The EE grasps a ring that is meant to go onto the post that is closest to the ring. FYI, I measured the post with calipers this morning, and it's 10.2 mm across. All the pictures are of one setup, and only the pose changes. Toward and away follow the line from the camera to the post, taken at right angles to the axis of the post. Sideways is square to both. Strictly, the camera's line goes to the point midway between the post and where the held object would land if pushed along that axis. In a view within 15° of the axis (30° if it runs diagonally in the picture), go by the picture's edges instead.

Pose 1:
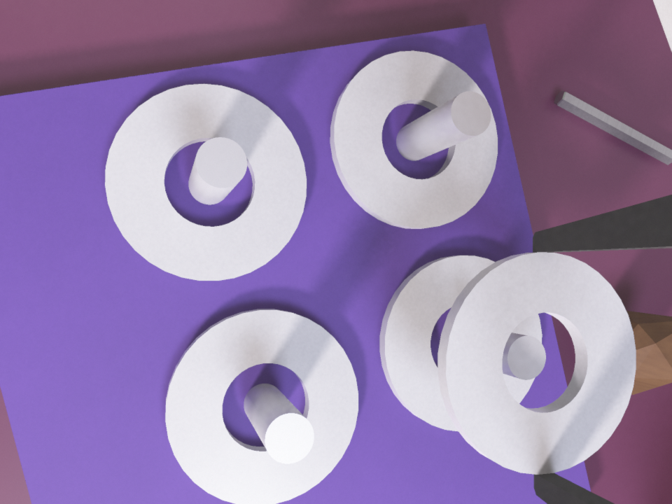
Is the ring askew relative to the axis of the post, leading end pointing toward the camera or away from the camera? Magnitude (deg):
0.0 degrees
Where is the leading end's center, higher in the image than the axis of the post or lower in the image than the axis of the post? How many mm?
0.0 mm
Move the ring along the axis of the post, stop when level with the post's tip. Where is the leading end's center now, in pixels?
(526,357)
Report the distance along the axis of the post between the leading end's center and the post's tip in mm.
2.9 mm

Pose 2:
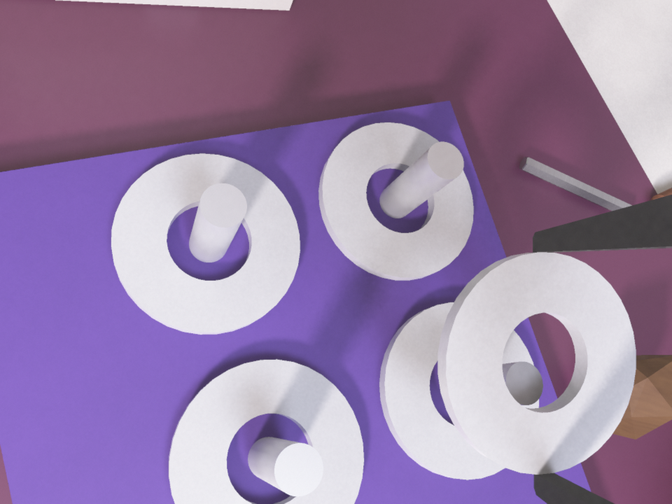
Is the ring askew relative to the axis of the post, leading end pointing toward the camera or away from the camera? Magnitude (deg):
2.1 degrees away
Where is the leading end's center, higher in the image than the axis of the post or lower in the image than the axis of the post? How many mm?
5.0 mm higher
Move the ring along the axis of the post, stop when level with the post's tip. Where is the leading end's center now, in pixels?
(515,362)
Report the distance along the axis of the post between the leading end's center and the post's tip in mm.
7.6 mm

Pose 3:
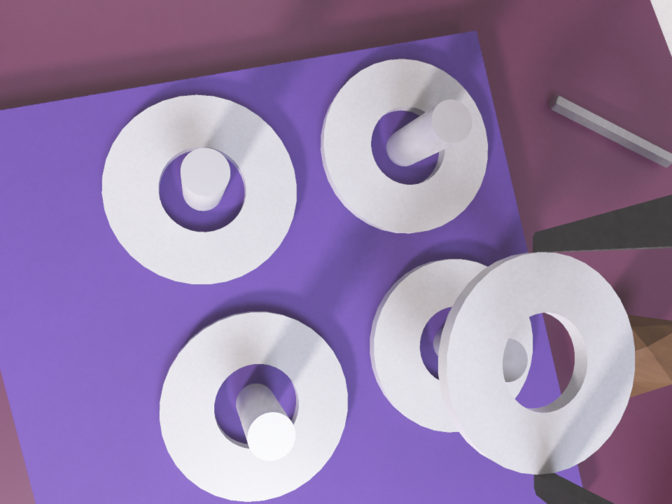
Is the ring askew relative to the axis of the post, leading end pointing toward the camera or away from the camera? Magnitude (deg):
3.1 degrees toward
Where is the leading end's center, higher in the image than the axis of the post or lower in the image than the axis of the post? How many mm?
1.8 mm higher
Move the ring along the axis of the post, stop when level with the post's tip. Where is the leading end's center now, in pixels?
(519,355)
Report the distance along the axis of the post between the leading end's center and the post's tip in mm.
6.2 mm

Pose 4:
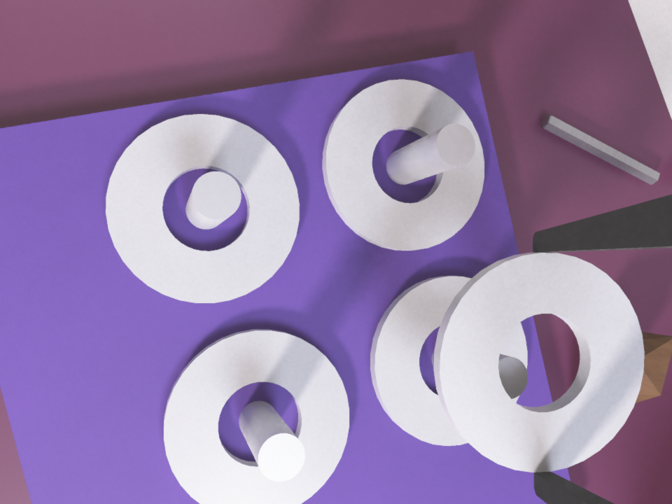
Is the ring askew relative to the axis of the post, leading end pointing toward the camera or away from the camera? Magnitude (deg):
5.5 degrees away
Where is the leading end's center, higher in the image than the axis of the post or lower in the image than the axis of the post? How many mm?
5.9 mm higher
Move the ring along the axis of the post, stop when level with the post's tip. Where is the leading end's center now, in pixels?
(511,353)
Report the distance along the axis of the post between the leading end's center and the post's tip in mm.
9.7 mm

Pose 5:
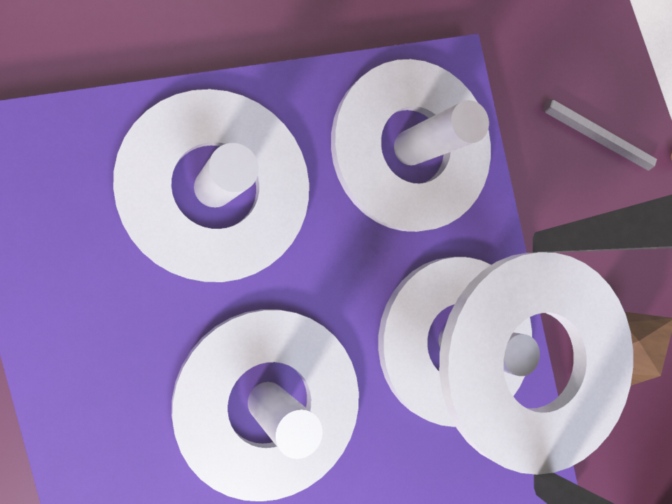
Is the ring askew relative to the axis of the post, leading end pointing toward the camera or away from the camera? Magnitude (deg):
0.2 degrees away
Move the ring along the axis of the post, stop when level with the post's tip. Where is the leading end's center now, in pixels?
(510,354)
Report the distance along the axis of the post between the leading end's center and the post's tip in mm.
8.8 mm

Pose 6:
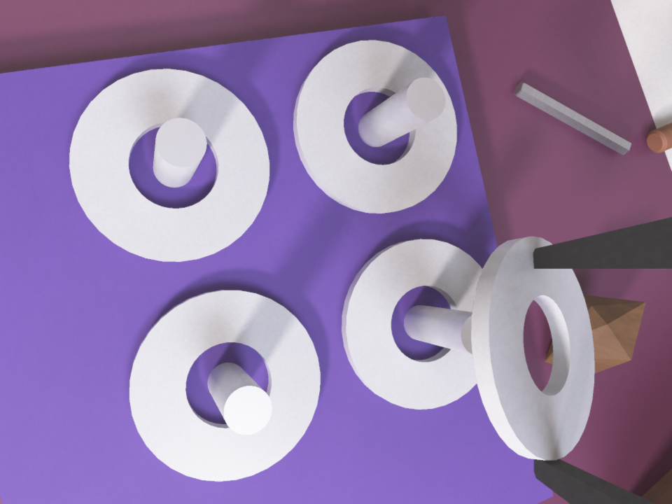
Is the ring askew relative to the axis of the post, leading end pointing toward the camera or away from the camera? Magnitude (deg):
24.9 degrees toward
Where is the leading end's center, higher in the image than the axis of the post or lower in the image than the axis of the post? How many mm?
0.2 mm lower
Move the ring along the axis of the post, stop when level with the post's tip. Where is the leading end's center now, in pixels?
(501,339)
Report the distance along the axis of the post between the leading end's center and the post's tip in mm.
11.3 mm

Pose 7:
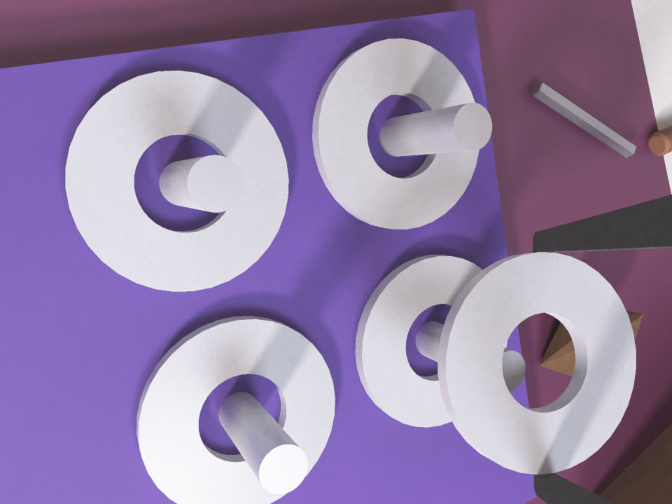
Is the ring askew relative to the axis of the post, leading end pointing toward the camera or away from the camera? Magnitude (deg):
10.9 degrees away
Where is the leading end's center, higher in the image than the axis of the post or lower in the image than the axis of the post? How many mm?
4.8 mm higher
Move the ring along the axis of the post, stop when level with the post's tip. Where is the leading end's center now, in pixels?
(515,352)
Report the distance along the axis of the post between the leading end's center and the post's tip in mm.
6.2 mm
